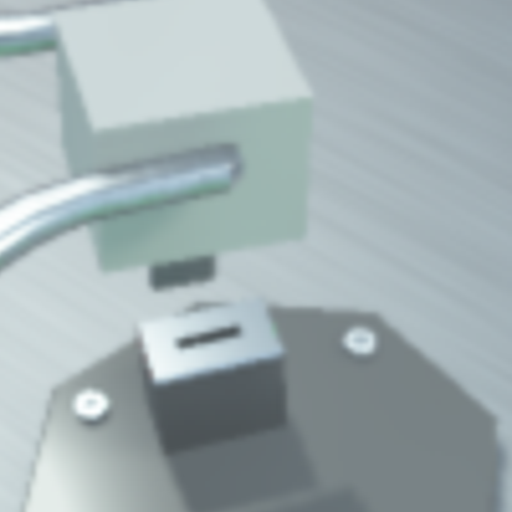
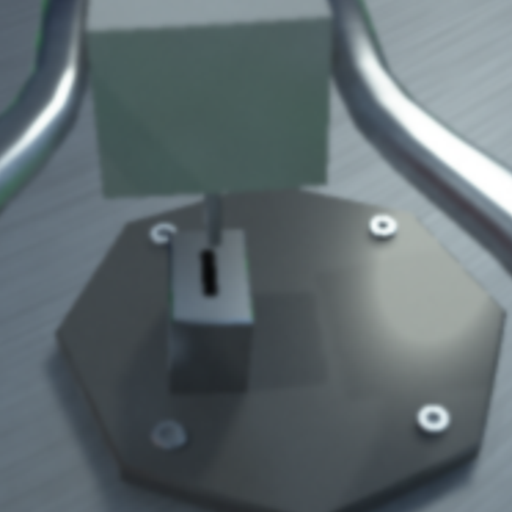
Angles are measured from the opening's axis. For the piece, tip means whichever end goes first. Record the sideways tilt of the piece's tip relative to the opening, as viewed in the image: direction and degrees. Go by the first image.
Left, 4°
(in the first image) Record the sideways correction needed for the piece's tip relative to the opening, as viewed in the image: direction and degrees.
Right, 4°
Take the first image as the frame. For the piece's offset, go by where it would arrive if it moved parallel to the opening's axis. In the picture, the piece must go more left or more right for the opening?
More right
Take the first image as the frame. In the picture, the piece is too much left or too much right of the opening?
Too much left
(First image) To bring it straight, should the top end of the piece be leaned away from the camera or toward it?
Lean it 4 degrees toward the camera.
